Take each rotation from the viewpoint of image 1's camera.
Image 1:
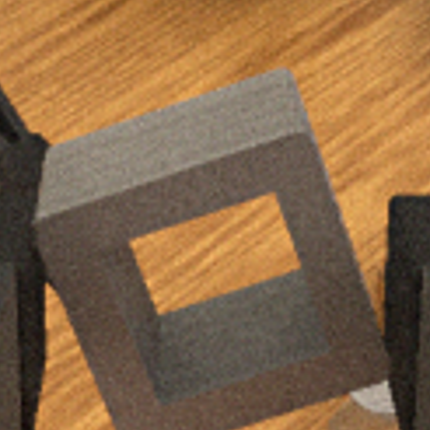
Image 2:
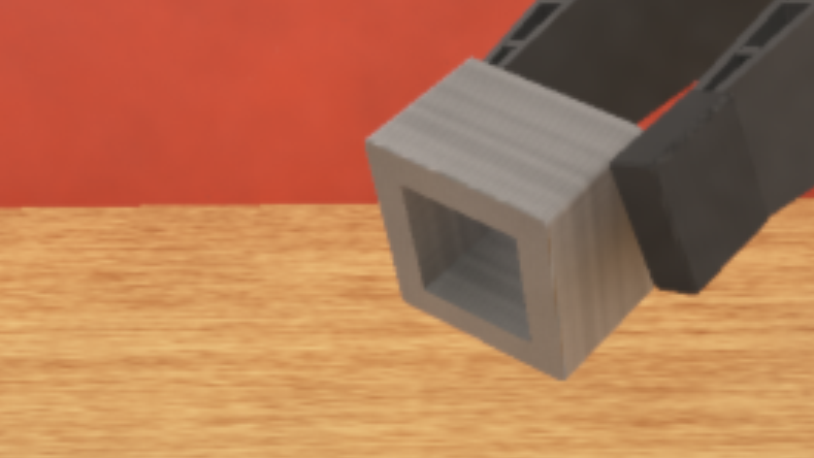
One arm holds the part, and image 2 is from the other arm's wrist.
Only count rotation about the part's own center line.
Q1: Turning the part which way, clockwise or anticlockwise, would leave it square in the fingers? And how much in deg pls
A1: 19.6° clockwise
